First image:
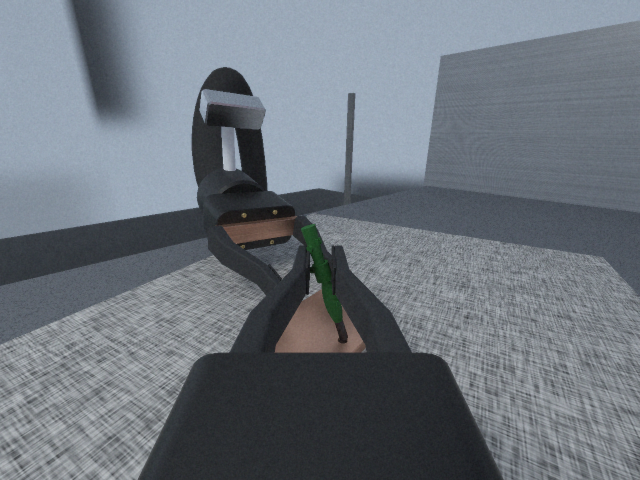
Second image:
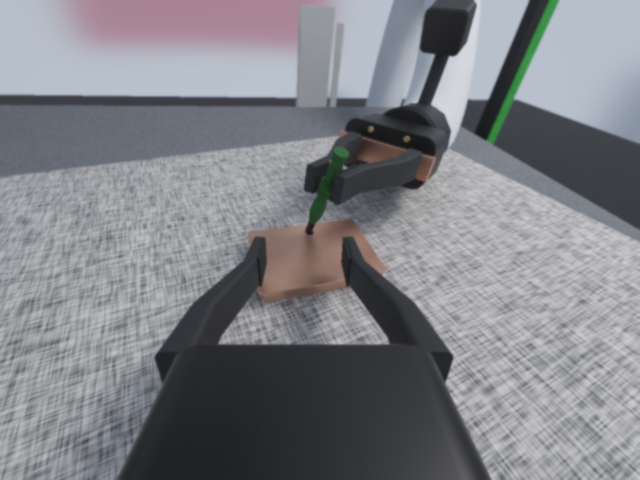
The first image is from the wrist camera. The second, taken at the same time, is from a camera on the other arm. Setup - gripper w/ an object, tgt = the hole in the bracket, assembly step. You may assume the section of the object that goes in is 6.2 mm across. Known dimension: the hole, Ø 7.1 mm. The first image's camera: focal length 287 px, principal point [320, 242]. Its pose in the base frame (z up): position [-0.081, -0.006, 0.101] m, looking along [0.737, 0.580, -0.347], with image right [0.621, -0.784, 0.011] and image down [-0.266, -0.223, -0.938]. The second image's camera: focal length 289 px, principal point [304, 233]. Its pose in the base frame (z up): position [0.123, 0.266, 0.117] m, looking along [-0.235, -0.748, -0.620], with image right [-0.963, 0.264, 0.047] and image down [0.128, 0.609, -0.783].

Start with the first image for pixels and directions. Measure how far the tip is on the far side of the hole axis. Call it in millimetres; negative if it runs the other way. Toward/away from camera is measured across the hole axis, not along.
1

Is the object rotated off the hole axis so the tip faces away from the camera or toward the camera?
Toward
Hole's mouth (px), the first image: [342, 340]
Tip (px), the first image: [344, 337]
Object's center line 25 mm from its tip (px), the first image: [334, 307]
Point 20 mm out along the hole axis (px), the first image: [343, 316]
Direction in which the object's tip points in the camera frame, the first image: [0.29, 0.93, 0.24]
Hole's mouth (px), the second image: [309, 232]
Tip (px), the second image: [308, 231]
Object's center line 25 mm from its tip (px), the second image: [316, 212]
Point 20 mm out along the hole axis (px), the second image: [311, 212]
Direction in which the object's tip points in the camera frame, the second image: [-0.23, 0.58, 0.78]
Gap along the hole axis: 1 mm
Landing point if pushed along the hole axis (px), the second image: [308, 232]
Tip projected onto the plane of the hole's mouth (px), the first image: [344, 339]

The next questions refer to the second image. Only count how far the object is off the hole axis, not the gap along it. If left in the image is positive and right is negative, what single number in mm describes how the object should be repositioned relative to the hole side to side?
-1 mm

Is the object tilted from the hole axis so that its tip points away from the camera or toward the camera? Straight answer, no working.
Away

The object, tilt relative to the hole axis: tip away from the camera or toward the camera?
Away
